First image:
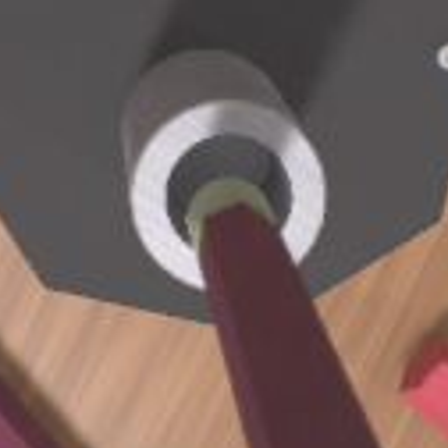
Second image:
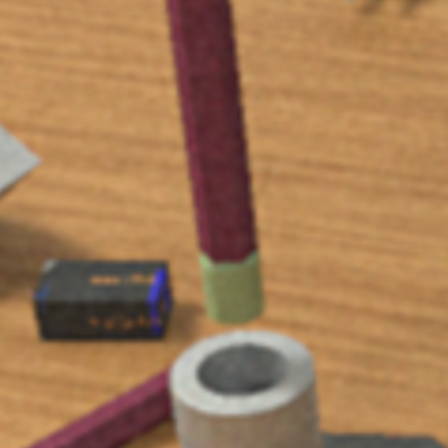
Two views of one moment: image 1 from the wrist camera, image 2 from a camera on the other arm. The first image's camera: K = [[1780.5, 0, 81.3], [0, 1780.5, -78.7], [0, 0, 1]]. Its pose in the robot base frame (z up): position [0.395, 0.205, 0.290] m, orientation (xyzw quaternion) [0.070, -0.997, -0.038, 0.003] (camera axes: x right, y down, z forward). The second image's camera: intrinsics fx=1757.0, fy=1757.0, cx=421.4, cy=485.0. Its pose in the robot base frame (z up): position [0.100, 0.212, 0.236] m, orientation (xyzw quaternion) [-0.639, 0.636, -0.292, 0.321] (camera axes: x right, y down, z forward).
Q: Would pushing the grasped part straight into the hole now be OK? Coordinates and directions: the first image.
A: Yes. It's lined up and straight, so push it straight in.
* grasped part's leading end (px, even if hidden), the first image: (228, 216)
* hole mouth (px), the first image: (228, 197)
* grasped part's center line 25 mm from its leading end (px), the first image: (247, 269)
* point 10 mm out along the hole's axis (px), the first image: (234, 214)
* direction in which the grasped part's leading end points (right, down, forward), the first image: [-0.01, -0.08, 1.00]
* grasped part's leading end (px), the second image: (236, 313)
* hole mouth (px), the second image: (242, 369)
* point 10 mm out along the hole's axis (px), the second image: (237, 324)
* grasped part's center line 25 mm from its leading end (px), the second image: (222, 192)
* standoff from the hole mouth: 11.9 mm
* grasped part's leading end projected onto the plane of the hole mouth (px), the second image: (243, 366)
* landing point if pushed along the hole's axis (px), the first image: (220, 195)
